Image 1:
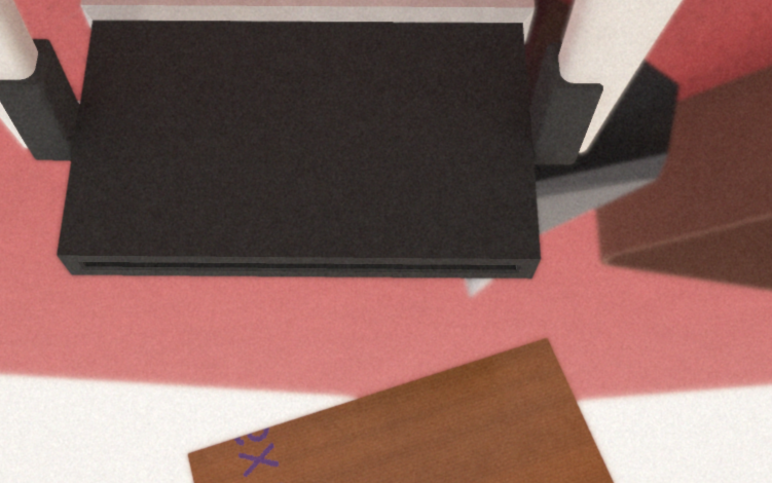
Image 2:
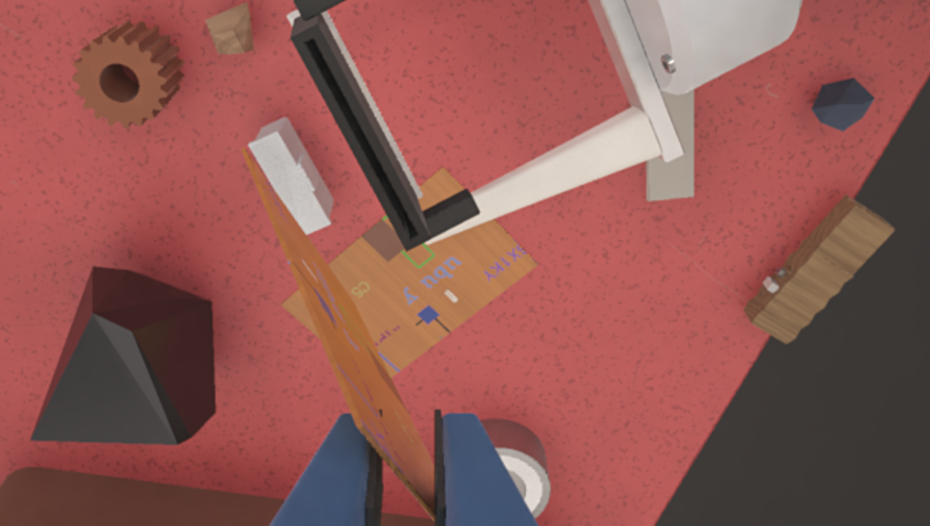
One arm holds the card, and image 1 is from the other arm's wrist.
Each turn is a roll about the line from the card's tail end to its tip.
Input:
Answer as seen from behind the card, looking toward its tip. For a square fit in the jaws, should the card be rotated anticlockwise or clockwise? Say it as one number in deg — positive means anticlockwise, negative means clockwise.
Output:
-25
